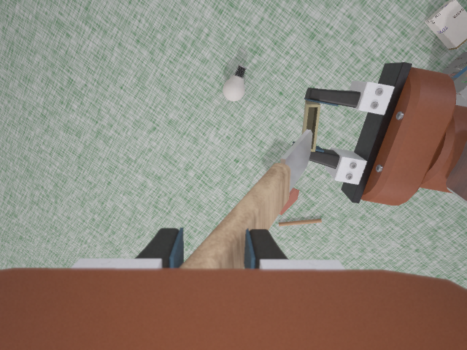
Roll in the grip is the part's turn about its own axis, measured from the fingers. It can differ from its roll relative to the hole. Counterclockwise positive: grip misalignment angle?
+5°

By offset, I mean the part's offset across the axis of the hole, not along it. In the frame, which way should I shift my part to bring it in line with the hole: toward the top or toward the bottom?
top

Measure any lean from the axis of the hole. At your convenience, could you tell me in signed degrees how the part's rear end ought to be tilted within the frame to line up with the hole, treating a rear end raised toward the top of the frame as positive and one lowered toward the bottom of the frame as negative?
+8°

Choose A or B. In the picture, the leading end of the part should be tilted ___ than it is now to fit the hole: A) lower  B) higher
A

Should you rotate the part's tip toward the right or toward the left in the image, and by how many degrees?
Toward the left, 16°
